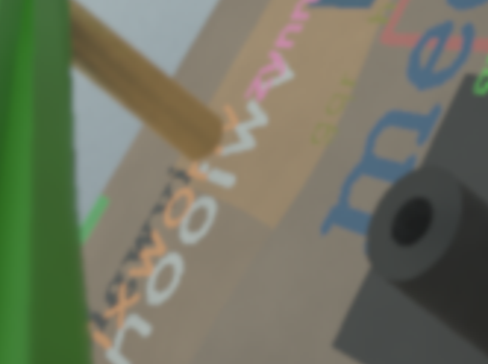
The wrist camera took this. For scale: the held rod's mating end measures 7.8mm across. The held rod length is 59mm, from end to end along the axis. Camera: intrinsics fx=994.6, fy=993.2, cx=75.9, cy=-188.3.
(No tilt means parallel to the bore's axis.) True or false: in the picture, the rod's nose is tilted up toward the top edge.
False
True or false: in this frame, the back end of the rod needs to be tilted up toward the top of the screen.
False
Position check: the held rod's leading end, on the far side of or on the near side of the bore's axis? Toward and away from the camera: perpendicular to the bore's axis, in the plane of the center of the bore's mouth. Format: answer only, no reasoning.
far side
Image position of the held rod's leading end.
(210, 143)
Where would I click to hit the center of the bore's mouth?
(411, 221)
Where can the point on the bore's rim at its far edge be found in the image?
(397, 211)
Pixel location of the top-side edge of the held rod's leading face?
(221, 128)
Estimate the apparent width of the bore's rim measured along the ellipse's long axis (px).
55 px
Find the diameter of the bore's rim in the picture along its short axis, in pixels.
36 px
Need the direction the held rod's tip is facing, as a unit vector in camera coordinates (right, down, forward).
[0.75, 0.64, 0.17]
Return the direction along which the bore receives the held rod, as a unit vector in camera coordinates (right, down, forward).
[0.77, 0.62, 0.16]
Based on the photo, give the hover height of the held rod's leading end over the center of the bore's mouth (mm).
29.5 mm
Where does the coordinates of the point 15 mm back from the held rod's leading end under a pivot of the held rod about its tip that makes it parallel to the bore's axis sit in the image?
(132, 84)
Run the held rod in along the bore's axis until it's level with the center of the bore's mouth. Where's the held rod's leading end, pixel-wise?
(355, 253)
